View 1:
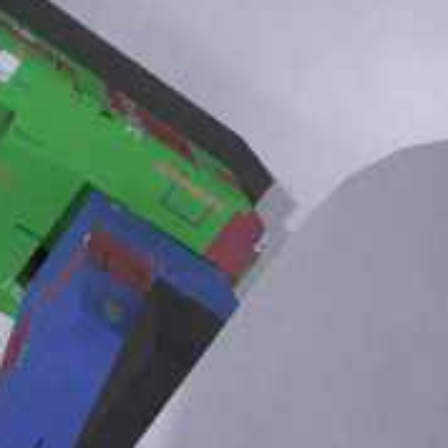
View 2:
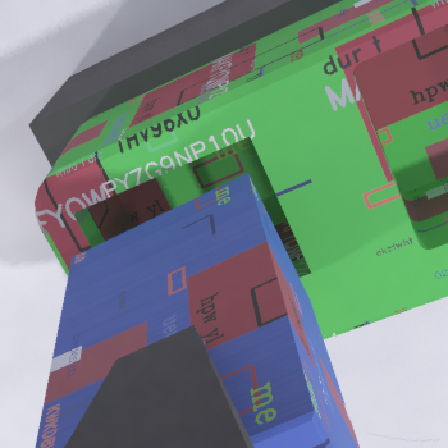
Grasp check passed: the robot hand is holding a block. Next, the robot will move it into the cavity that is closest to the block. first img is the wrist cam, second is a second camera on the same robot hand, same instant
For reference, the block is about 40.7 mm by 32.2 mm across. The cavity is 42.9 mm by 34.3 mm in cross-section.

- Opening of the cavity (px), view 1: [115, 273]
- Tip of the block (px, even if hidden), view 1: [126, 282]
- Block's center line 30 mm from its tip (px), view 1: [127, 325]
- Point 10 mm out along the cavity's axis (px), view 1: [117, 289]
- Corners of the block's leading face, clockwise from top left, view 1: [96, 191], [223, 275], [155, 368], [28, 289]
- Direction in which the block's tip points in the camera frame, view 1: [-0.04, -0.21, 0.98]
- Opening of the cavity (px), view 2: [192, 243]
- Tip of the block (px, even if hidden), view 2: [192, 277]
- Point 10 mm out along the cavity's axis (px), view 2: [188, 261]
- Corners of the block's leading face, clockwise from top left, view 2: [76, 257], [245, 176], [305, 296], [144, 368]
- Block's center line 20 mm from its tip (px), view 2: [196, 321]
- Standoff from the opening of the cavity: 11.1 mm
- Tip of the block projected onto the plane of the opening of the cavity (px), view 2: [196, 256]
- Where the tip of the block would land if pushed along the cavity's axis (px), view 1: [123, 265]
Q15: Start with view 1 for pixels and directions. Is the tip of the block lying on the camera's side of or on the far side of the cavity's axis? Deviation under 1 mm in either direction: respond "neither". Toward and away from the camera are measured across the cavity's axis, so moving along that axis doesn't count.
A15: Camera's side
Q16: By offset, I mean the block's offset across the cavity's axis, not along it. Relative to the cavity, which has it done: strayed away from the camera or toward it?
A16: toward
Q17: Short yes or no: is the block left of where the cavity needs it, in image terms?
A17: No
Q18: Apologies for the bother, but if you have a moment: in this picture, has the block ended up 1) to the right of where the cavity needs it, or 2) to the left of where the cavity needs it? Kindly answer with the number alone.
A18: 1
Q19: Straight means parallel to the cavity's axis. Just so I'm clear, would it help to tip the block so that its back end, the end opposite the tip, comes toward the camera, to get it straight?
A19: No
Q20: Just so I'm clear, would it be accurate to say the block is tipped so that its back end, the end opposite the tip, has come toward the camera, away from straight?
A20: Yes
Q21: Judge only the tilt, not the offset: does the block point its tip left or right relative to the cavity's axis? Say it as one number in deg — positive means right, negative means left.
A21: 2
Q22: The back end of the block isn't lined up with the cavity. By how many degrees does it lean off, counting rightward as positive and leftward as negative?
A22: -2°
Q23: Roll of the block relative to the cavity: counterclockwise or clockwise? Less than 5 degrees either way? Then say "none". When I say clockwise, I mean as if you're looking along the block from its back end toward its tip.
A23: none
